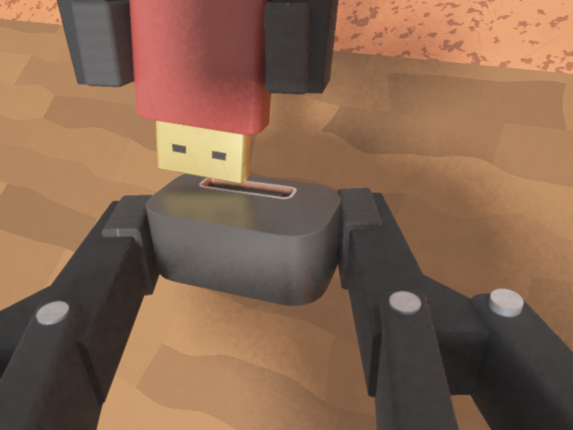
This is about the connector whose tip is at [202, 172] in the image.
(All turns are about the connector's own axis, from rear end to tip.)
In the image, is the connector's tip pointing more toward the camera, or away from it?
away
